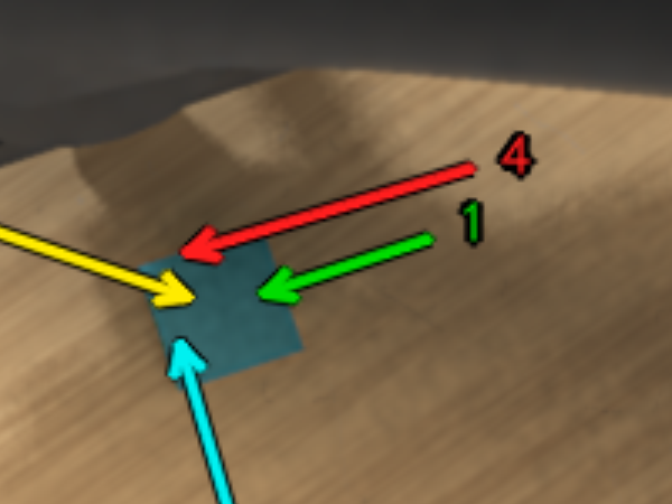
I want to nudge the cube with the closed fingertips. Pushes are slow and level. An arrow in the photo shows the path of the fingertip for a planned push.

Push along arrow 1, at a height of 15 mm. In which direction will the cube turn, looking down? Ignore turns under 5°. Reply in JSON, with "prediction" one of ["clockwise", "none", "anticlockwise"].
{"prediction": "none"}
